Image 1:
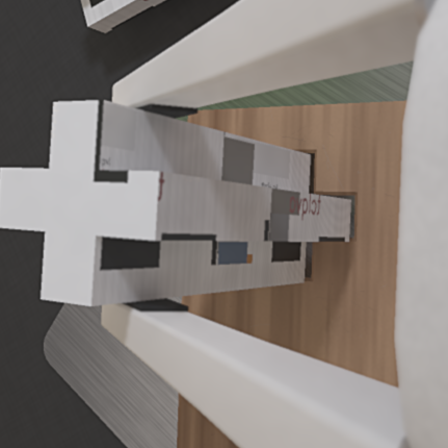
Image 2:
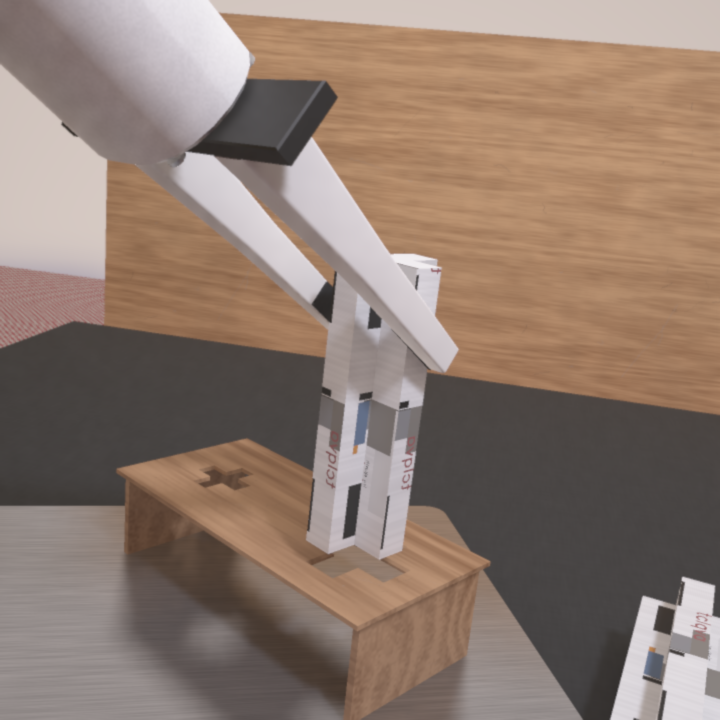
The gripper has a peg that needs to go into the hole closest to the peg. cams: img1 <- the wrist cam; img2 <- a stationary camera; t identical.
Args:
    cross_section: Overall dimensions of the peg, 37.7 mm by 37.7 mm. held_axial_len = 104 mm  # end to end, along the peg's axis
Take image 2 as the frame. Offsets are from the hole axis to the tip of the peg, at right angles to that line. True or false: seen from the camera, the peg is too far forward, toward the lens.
True
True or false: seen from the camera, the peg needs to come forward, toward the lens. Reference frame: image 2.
False
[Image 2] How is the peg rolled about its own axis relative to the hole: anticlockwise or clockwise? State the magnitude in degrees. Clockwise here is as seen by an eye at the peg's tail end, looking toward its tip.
Clockwise, 1°
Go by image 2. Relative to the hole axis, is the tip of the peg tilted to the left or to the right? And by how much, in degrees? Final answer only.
Left, 1°
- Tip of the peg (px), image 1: (288, 217)
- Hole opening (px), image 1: (292, 214)
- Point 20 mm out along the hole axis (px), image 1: (266, 213)
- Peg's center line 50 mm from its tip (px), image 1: (209, 211)
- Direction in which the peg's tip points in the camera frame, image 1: [0.55, 0.07, 0.83]
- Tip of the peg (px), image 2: (354, 533)
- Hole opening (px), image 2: (358, 554)
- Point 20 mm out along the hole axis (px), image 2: (363, 505)
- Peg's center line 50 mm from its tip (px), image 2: (370, 407)
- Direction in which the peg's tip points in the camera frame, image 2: [-0.11, 0.96, 0.26]
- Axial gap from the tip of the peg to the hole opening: 8.6 mm
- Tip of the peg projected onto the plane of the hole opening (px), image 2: (352, 554)
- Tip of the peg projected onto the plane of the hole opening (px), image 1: (298, 217)
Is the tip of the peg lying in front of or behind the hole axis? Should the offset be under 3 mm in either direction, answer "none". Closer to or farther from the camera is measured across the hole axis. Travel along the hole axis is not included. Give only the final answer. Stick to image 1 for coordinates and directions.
none
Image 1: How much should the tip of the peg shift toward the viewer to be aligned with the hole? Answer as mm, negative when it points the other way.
-2.1
